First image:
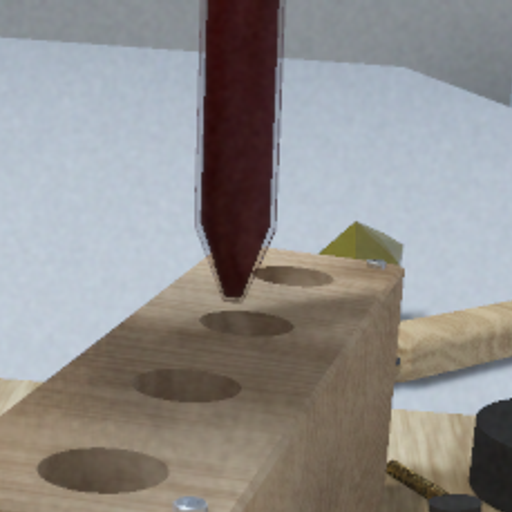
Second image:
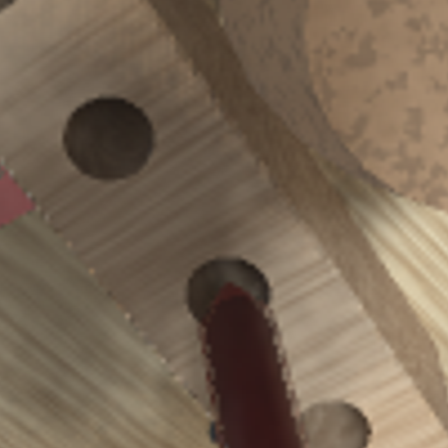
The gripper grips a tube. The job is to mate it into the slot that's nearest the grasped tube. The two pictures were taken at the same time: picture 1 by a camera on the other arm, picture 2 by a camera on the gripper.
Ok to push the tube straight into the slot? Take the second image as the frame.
Not yet. Swing the tube's rear end 8 degrees left and 6 degrees towards the camera, pivoting on its tip. Shift the tube 0.32 cm away from the camera. Then slide it straight in.
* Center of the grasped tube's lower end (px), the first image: [232, 301]
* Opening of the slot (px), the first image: [246, 323]
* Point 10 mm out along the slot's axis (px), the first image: [249, 268]
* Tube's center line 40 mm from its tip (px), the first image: [240, 65]
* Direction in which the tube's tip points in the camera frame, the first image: [-0.08, 0.97, 0.22]
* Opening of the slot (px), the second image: [228, 295]
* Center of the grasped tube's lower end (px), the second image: [229, 290]
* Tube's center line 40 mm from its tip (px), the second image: [258, 424]
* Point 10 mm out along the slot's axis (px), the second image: [226, 319]
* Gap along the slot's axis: 0.43 cm
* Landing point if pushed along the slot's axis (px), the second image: [230, 280]
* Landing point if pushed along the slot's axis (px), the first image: [231, 325]
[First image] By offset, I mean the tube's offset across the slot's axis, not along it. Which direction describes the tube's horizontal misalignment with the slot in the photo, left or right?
Left
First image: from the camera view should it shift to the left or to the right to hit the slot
to the right
